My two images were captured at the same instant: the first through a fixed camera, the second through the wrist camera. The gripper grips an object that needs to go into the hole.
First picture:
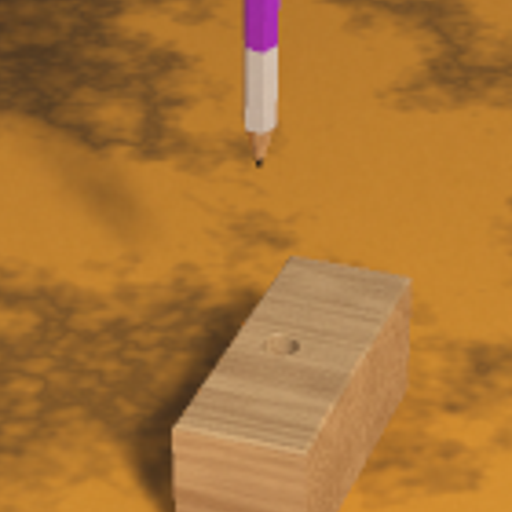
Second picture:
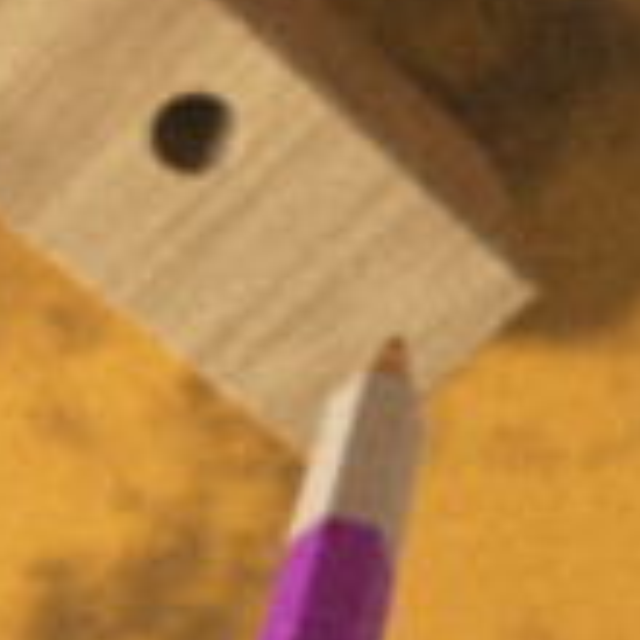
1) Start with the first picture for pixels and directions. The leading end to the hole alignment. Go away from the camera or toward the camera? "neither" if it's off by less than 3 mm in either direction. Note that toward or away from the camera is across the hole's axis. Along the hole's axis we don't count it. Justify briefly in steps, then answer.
The first picture: leading end at (259, 167), hole at (280, 345)
The second picture: leading end at (396, 340), hole at (195, 135)
Let g be the gap along the axis, d the offset away from the first picture's camera, and s the offset to the right in the first picture
s ≈ -5.0 mm
In the first picture it looks 41.6 mm out along the axis: 0.84 g + 0.54 d = 41.6
In the second picture it looks 14.2 mm across the axis (right is positive): 0.84 d - 0.54 s = 14.2
Solving: g = 40.7 mm, d = 13.7 mm
Final answer: toward
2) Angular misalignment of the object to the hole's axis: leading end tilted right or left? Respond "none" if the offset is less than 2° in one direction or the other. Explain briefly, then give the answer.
Leading end at (259, 167)
30 mm back along its center line: (260, 70)
If it were straight, that would be at (258, 49)
The difference has a component of 2.0 px right
At about 4.41 px/mm, that's 2.0 / 4.41 = 0.5 mm
Its rear end leans asin(0.5 / 30) = 1° that way, so its leading end points left
Final answer: none
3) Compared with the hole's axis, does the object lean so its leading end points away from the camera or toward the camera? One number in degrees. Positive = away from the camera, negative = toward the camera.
+16
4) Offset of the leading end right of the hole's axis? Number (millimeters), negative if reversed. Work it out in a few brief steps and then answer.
Leading end at (259, 167), hole at (280, 345)
Gap along the axis ≈ 40.7 mm
Pushed straight in, it lands at (260, 315)
Its miss has a component of 20.2 px left
Scale that way ≈ 4.06 px/mm
Offset = 20.2 / 4.06 = 5.0 mm
Final answer: -5.0
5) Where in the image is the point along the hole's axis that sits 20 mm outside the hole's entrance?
(280, 273)
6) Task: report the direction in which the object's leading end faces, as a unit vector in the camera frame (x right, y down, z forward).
[0.01, 0.54, 0.84]
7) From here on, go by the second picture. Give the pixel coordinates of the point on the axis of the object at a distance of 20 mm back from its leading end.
(370, 444)
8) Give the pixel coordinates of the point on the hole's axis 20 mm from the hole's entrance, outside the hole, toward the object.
(212, 226)
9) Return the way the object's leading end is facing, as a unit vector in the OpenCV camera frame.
[0.15, -0.56, 0.82]
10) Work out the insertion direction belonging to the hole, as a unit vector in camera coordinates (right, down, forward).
[-0.11, -0.64, 0.76]
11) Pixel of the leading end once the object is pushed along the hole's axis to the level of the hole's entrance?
(336, 138)
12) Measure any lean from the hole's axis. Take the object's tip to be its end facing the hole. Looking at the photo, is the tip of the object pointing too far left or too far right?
It's pointing too far right.
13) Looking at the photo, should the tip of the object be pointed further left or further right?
It should be pointed further left.
